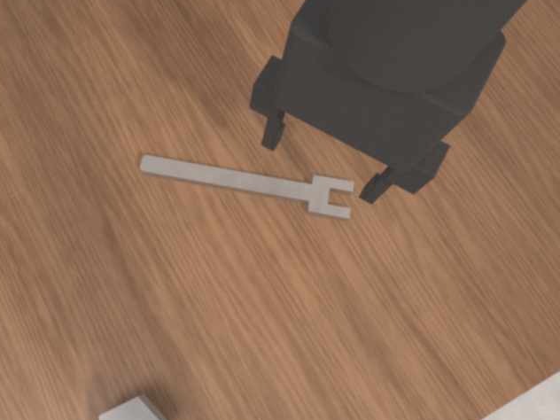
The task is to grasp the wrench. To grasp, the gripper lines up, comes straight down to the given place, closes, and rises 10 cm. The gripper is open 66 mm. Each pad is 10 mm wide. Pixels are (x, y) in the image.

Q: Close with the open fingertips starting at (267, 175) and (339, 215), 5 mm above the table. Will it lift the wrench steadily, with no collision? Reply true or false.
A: false
